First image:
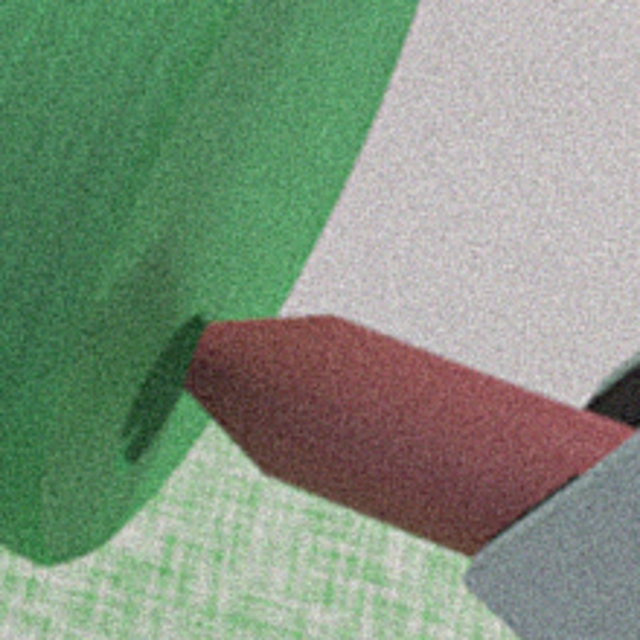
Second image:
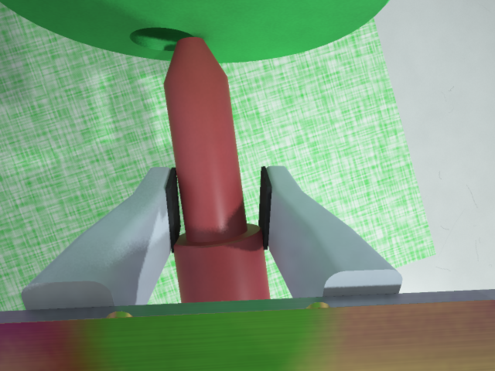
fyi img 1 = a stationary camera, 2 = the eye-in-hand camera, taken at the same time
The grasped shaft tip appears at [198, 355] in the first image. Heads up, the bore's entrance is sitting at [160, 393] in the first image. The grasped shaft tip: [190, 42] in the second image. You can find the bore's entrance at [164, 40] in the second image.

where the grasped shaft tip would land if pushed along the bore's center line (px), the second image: [190, 40]
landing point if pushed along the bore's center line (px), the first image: [193, 352]
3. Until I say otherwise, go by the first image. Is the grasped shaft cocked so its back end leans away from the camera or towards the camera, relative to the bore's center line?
away
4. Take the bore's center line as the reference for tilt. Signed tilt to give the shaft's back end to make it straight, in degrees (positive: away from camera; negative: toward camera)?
-5.2°
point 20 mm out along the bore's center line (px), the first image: [316, 471]
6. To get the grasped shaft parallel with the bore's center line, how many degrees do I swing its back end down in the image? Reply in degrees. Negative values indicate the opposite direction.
4.5
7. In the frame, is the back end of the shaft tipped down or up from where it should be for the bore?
up
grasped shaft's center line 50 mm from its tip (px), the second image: [212, 197]
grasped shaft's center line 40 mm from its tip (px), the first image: [528, 486]
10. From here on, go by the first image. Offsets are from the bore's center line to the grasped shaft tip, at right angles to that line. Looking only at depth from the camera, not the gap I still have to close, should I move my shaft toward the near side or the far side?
Toward the near side.
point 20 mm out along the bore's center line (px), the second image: [166, 104]
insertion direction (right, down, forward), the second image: [-0.01, -1.00, -0.08]
